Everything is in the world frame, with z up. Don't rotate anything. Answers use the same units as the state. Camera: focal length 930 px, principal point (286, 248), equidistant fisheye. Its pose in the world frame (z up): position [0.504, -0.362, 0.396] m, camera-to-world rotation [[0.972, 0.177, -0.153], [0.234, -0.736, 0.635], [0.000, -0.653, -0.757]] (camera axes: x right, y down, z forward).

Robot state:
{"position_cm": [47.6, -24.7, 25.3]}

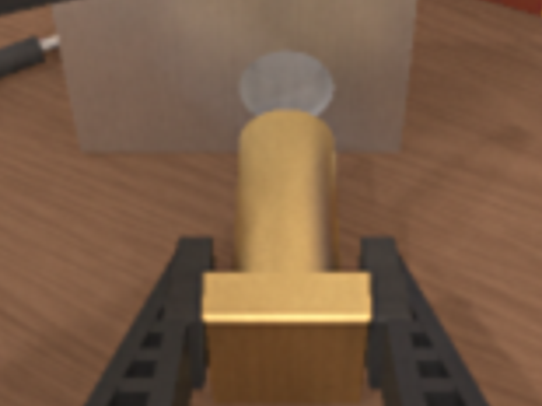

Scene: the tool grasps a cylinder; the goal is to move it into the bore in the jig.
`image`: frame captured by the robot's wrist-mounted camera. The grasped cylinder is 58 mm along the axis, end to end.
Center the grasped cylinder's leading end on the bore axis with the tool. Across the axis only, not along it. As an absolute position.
[47.6, -24.7, 25.7]

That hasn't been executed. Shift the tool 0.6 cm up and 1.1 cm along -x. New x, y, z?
[46.5, -24.7, 25.9]
